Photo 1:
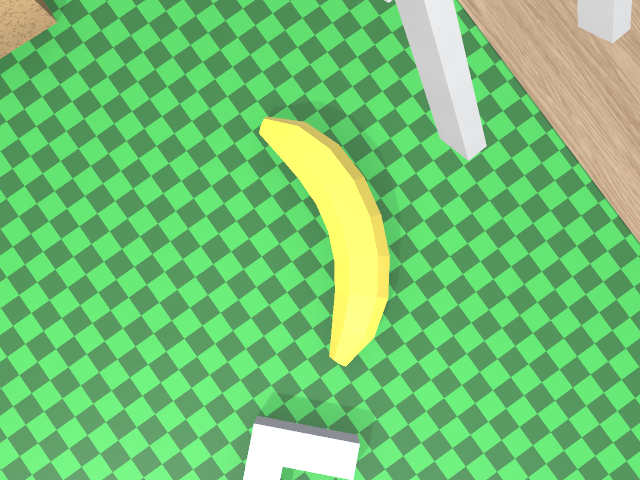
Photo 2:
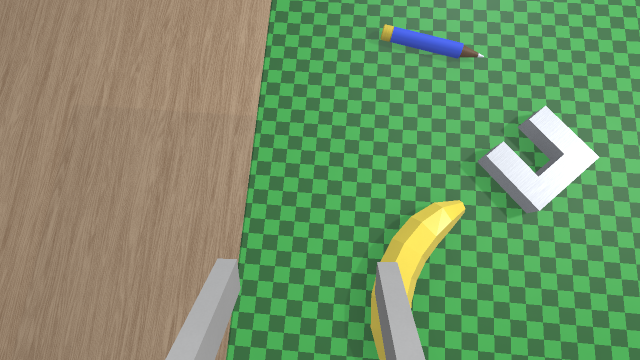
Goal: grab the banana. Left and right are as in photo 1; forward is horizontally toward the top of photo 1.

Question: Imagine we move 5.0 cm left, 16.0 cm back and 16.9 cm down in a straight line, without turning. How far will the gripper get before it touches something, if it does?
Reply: About 21.9 cm
